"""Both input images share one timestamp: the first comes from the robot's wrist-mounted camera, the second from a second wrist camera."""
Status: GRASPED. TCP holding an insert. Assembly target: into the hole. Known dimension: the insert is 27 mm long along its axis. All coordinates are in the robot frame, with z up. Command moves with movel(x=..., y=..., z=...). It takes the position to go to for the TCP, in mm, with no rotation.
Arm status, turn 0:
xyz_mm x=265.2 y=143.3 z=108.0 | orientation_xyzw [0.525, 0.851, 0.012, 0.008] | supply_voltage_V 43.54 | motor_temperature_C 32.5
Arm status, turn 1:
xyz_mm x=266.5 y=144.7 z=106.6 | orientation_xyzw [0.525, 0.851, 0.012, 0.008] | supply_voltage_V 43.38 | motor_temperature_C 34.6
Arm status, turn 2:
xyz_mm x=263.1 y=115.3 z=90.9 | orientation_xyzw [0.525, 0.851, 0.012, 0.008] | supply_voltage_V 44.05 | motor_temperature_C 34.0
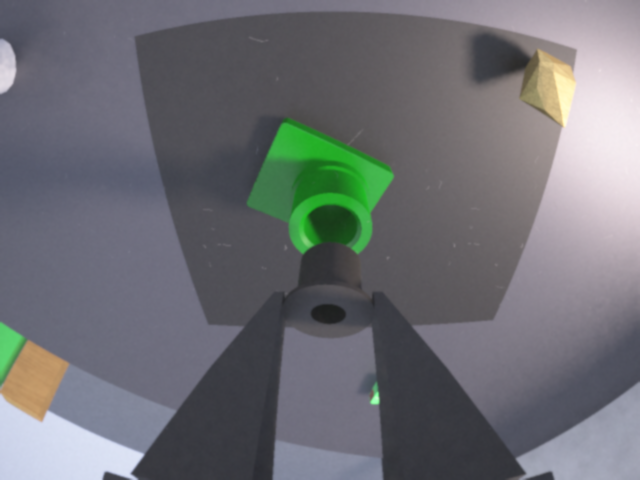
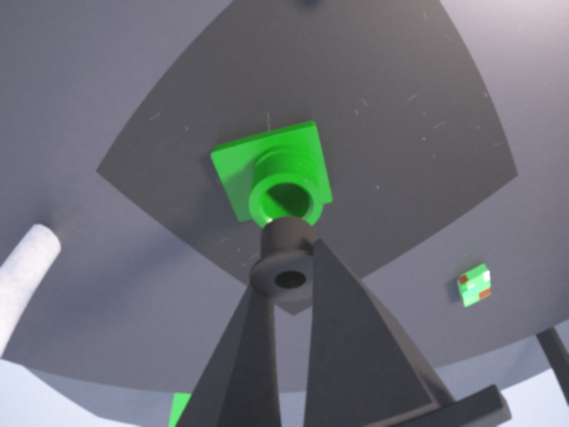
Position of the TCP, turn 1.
x=266.5 y=144.7 z=106.6
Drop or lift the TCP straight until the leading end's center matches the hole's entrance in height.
movel(x=263.1, y=115.3, z=65.6)
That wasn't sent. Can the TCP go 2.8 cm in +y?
movel(x=263.1, y=143.3, z=90.9)
